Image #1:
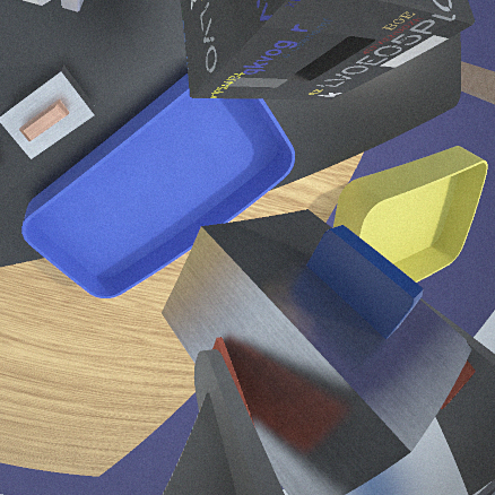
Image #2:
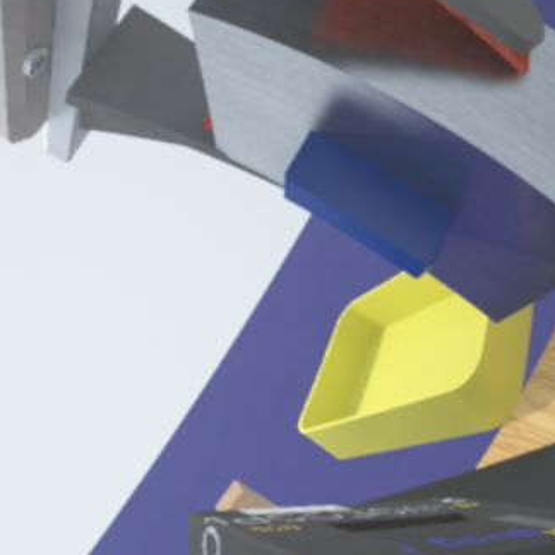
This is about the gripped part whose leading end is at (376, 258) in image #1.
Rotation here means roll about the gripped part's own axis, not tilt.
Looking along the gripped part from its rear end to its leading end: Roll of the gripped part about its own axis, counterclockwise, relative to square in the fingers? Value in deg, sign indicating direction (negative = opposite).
-20
